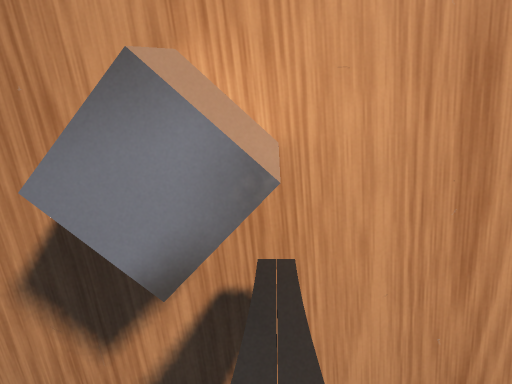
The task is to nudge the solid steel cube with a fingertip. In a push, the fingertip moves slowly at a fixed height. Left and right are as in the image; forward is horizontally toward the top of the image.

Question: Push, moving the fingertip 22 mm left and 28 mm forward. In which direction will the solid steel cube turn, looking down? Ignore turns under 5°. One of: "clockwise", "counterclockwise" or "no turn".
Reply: no turn
